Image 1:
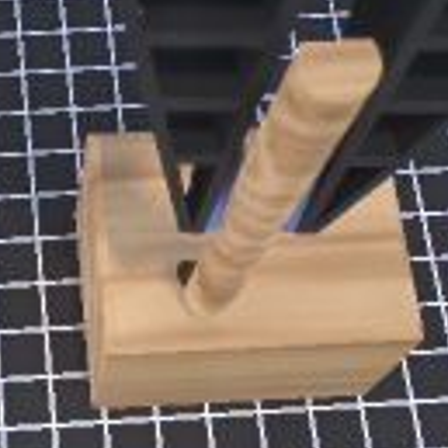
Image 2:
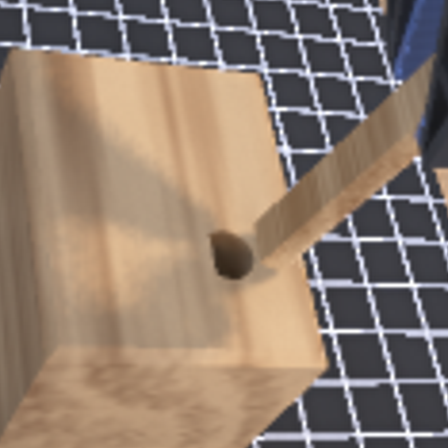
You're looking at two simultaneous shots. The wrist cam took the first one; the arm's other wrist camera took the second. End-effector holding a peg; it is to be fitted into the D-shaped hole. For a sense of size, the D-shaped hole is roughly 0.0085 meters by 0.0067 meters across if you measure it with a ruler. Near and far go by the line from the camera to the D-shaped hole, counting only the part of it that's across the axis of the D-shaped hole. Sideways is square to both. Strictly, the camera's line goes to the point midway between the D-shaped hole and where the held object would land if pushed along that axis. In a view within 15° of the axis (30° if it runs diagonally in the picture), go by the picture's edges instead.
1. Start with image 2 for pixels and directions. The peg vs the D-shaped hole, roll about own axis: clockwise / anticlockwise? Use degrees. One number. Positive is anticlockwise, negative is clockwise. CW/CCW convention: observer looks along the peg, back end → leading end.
-1

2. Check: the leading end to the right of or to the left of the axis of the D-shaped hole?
Right

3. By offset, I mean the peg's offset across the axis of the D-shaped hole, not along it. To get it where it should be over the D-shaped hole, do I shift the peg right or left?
left

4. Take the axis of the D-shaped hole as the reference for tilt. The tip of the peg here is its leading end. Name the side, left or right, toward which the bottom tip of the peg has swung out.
left

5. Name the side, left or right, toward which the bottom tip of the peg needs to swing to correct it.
right

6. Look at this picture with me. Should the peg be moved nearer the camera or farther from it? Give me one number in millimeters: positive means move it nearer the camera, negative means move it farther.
+3.8 mm

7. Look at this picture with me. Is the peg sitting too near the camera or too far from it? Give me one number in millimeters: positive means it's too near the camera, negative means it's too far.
-3.8 mm
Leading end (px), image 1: (208, 295)
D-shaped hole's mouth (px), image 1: (201, 273)
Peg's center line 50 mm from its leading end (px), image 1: (267, 189)
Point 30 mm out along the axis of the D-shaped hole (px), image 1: (236, 193)
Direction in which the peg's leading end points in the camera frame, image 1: [0.05, 0.22, 0.97]
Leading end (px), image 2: (270, 244)
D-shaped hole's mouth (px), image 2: (227, 254)
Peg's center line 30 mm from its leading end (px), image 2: (390, 137)
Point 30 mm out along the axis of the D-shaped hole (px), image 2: (315, 138)
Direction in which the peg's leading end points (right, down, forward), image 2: [-0.43, 0.46, 0.78]
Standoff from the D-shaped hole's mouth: 3.4 mm
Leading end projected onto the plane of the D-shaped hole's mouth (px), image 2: (261, 256)
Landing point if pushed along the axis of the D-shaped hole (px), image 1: (205, 302)

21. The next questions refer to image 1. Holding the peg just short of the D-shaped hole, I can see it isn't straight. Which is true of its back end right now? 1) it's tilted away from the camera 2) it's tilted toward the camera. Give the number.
2

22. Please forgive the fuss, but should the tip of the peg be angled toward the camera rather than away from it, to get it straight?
Yes
